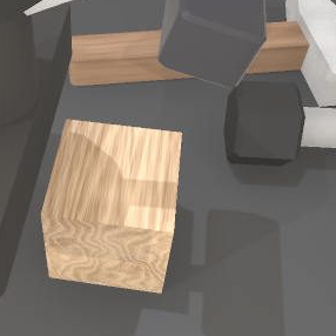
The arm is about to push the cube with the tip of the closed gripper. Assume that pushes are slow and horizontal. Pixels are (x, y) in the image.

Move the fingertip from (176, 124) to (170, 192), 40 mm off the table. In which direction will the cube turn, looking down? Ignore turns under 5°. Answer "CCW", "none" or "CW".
CW
